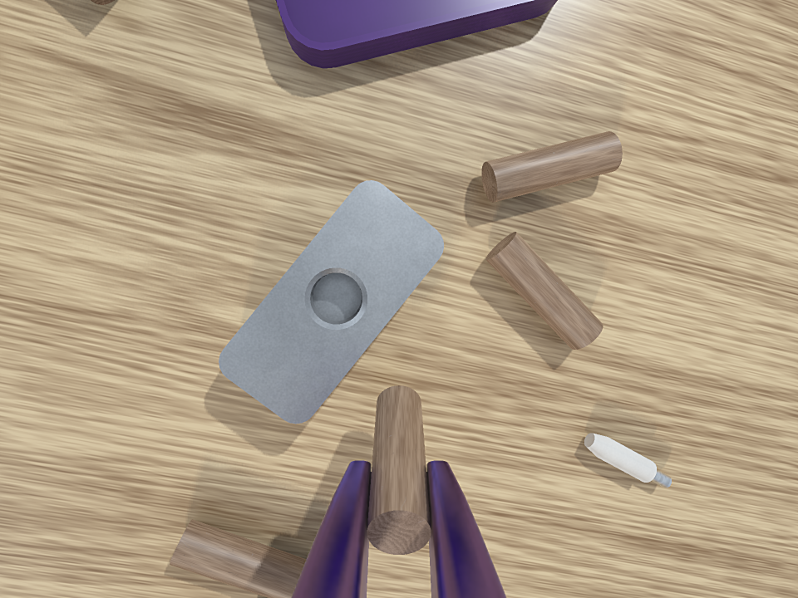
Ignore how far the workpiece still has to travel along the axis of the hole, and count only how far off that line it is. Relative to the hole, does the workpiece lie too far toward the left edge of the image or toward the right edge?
It lies too far toward the right edge.
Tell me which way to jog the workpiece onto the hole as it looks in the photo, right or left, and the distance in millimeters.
Left, 21.4 millimeters
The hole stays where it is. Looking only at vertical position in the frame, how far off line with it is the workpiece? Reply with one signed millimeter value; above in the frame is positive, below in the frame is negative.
-36.8 mm
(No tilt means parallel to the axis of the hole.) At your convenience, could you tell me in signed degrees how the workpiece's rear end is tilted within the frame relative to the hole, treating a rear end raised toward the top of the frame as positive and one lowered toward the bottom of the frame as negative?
-20.9°
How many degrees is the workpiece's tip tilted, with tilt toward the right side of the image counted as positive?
5.9°
